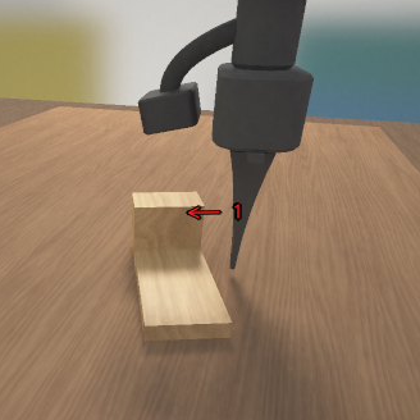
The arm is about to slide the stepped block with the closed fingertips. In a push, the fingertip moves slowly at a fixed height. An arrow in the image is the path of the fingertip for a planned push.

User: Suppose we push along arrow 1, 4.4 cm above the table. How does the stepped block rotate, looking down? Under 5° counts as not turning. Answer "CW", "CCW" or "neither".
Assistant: CCW
